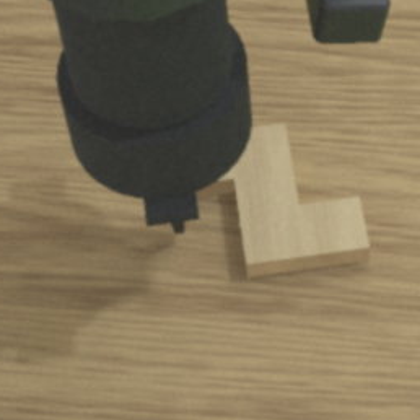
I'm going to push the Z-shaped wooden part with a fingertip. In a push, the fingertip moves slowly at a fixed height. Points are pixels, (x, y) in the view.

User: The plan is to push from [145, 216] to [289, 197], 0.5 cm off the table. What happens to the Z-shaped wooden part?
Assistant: It slides along with almost no turn.
